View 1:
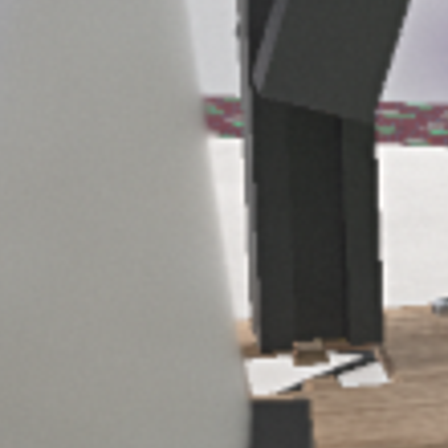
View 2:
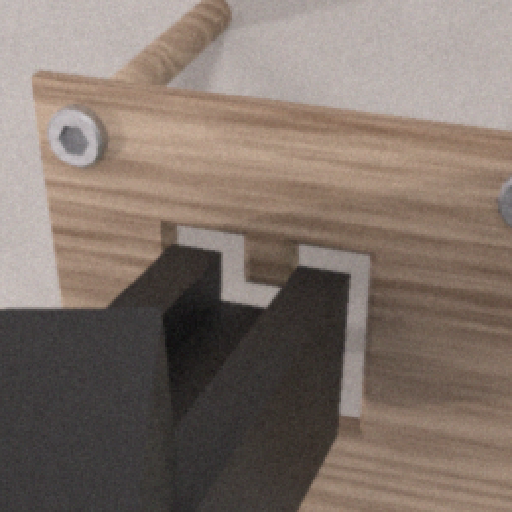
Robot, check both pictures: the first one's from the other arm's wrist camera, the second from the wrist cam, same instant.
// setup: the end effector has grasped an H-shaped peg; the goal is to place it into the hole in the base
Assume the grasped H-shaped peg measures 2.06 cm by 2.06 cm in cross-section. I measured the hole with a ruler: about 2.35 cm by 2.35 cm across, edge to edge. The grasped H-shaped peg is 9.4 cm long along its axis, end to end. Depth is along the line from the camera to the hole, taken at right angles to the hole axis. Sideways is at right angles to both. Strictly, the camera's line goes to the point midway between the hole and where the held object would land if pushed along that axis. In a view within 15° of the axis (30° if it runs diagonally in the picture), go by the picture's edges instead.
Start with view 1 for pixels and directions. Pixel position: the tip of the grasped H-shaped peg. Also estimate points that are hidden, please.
x=315, y=334
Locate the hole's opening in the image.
x=316, y=362
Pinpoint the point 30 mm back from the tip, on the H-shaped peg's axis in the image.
x=308, y=160
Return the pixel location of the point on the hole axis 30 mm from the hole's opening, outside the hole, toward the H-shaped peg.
x=311, y=190
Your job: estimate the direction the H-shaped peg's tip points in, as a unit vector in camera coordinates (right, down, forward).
[0.04, 1.00, 0.03]
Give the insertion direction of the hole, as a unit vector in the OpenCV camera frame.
[0.01, 0.99, 0.12]
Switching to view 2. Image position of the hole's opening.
x=267, y=333
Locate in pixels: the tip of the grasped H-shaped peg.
x=257, y=342
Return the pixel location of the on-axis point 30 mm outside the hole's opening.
x=175, y=487
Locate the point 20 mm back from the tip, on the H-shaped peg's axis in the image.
x=195, y=427
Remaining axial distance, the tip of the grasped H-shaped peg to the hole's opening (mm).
4 mm
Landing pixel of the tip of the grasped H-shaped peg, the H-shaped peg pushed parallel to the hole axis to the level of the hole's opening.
x=268, y=322
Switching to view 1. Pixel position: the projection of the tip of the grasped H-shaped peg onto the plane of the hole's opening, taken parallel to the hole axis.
x=316, y=359
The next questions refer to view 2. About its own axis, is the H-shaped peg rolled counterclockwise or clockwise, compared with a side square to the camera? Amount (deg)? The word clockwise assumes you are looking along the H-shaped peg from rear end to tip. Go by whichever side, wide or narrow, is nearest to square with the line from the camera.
counterclockwise, 30°
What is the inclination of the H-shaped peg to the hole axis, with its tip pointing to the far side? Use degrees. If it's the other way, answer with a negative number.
+5
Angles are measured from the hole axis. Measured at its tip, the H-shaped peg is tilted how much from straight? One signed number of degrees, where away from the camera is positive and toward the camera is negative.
+5°
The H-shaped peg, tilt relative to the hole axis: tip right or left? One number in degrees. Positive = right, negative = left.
+3
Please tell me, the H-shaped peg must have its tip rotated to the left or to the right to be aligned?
To the left.
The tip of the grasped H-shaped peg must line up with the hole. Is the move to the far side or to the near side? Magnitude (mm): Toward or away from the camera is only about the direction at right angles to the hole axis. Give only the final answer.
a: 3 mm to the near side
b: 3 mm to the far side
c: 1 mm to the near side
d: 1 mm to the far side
d
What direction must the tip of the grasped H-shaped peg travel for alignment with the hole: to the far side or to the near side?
far side
